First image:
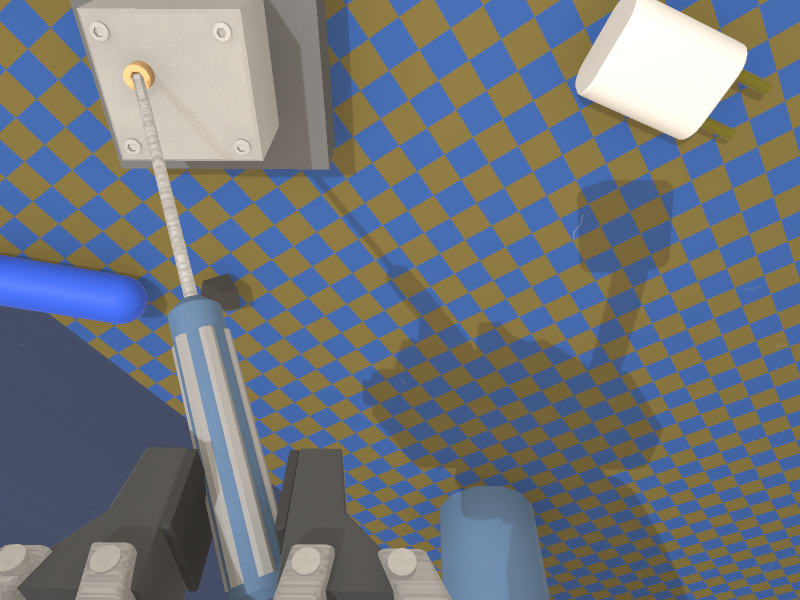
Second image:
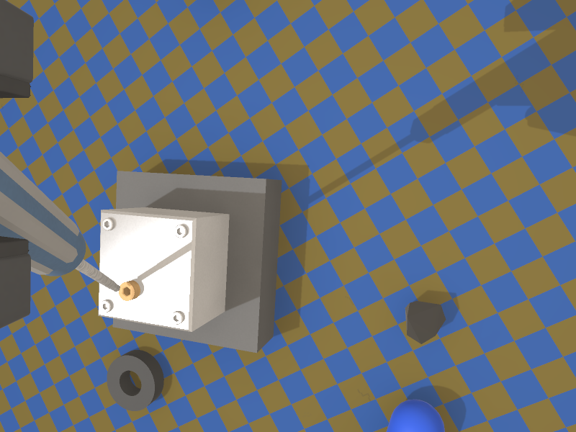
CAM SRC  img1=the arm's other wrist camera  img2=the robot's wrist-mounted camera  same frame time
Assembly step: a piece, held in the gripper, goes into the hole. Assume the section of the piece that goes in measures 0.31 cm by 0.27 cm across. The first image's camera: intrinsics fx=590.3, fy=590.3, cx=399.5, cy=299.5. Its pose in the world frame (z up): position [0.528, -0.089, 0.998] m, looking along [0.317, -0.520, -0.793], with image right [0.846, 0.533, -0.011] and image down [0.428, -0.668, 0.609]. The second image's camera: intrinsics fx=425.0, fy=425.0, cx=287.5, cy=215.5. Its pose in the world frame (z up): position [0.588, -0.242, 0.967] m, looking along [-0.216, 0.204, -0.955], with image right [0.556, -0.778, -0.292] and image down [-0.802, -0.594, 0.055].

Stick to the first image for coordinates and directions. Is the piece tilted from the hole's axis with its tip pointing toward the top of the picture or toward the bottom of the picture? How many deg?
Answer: Up, 26°

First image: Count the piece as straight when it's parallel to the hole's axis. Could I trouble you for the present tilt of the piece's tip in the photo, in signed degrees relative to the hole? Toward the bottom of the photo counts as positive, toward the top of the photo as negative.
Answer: -26°

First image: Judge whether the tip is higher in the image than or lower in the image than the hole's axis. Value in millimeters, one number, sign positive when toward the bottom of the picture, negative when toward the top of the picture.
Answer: -2

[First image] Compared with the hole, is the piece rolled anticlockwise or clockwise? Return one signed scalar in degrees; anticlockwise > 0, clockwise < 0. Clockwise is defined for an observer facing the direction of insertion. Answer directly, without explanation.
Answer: 0

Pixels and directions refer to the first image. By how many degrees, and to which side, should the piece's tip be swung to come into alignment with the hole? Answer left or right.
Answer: 21 degrees, right

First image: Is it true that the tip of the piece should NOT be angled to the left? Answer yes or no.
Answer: yes
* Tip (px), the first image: (137, 77)
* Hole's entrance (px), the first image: (136, 78)
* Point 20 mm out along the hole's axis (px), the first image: (108, 102)
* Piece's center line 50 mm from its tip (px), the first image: (172, 220)
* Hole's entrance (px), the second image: (126, 291)
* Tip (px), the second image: (116, 288)
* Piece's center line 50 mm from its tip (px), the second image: (85, 268)
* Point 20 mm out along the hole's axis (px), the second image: (89, 304)
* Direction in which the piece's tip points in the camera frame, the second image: [-0.21, 0.27, 0.94]
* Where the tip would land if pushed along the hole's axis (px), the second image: (123, 286)
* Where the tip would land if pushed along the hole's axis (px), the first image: (142, 72)
